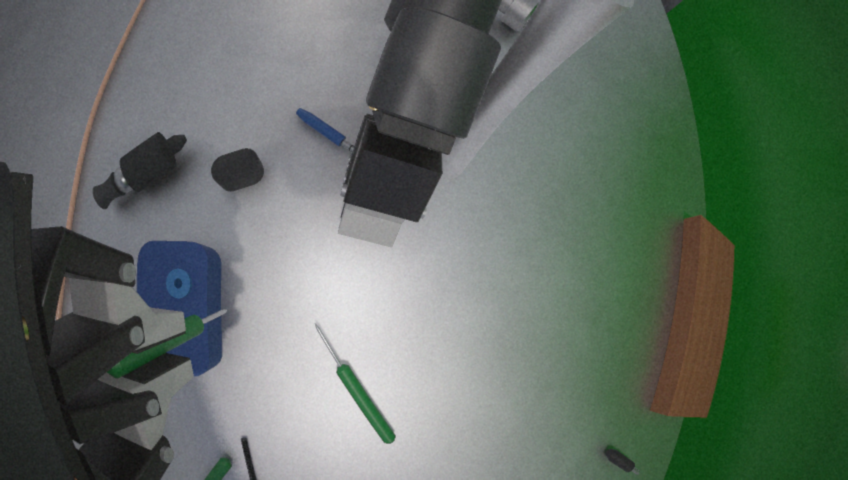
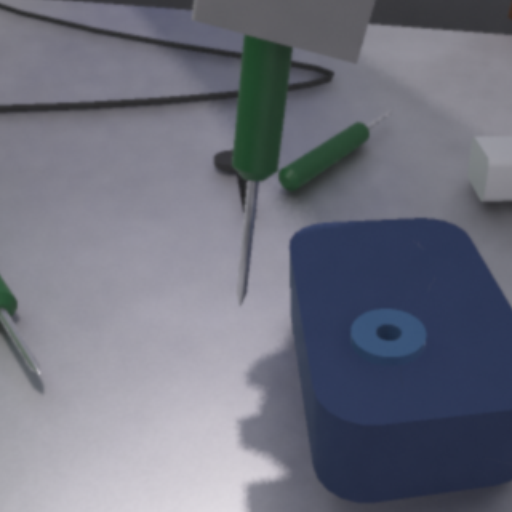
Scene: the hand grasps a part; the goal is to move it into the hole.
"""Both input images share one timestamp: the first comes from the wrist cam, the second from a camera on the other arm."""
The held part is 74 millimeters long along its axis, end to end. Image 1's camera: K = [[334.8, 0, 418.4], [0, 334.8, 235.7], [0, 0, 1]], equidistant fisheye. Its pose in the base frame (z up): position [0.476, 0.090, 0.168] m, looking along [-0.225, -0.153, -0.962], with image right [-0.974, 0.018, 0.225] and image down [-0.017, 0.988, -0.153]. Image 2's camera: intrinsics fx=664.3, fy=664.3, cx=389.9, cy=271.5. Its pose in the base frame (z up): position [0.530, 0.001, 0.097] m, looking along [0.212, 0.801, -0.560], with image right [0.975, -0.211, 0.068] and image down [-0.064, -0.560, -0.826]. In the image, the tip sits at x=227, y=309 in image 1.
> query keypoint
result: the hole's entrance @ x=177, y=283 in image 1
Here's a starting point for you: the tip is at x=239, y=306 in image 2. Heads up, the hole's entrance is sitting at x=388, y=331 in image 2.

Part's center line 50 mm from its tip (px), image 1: x=158, y=342
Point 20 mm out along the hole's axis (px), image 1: x=156, y=282
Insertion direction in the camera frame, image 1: [-0.23, 0.15, 0.96]
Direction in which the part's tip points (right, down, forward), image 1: [-0.07, -0.01, 1.00]
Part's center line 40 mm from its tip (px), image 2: x=263, y=85
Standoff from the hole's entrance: 0 mm
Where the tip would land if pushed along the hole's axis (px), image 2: x=240, y=307
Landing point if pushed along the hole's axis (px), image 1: x=227, y=309
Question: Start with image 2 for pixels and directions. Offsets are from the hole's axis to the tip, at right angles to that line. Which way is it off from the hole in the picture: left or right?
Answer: Left
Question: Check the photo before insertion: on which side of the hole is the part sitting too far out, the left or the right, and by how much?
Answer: The left, 27 mm
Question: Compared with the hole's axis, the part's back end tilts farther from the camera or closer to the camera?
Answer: Farther
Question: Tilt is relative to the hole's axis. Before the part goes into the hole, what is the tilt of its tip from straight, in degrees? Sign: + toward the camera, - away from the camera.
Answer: +11°
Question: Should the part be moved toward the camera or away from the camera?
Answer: toward the camera
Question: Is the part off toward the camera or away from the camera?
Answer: away from the camera
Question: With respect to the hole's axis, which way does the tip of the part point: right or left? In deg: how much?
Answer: Left, 8 degrees
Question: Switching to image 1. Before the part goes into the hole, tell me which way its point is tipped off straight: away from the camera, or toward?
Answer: Toward
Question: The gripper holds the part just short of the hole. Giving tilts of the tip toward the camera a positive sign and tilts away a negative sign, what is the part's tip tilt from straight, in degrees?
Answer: +10°
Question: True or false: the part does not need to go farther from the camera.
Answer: False
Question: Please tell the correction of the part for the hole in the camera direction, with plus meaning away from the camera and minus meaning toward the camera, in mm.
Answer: +25 mm
